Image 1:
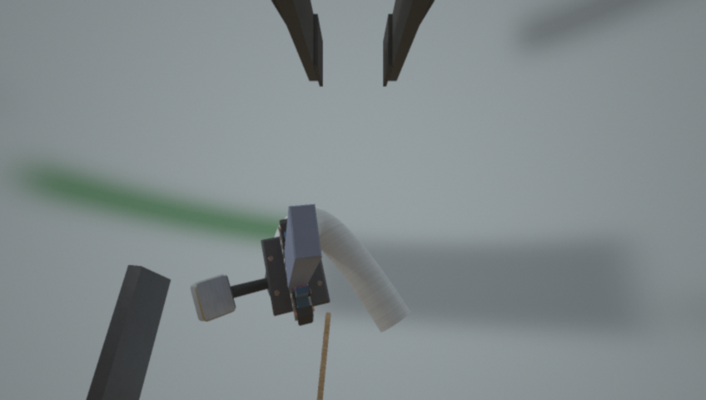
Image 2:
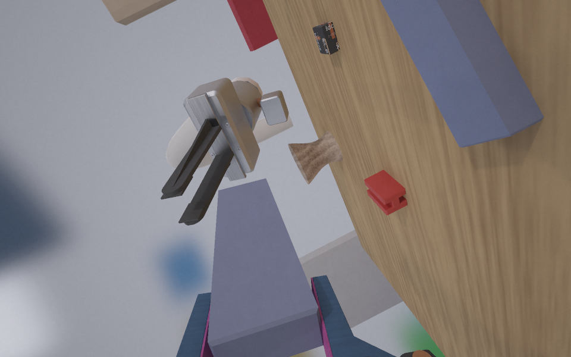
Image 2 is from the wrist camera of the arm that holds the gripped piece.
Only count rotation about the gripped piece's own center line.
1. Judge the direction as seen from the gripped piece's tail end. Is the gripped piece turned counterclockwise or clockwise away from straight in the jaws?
counterclockwise

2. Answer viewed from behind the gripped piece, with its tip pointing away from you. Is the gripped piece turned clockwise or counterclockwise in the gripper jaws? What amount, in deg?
5° counterclockwise

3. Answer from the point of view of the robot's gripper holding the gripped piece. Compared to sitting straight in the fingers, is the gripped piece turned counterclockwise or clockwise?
counterclockwise
